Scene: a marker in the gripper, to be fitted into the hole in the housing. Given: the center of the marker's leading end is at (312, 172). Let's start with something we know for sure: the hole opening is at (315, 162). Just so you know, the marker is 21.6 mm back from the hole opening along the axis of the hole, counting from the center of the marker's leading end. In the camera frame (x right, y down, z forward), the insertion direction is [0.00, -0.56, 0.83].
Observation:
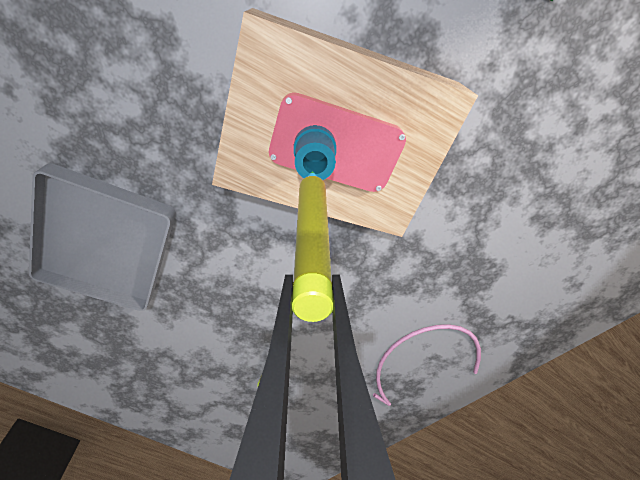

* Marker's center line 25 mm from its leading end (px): (312, 188)
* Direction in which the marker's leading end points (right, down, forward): [0.00, -0.56, 0.83]
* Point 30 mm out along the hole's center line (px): (315, 179)
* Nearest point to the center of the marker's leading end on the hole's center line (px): (315, 174)
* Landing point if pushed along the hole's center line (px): (312, 161)
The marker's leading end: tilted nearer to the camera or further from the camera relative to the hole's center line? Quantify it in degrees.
0°
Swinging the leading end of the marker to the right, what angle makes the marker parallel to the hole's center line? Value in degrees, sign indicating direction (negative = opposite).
0
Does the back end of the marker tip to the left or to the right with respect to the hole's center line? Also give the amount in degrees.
0°
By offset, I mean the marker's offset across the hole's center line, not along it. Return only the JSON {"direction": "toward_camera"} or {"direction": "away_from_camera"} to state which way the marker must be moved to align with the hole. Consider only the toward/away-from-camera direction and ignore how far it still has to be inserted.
{"direction": "away_from_camera"}
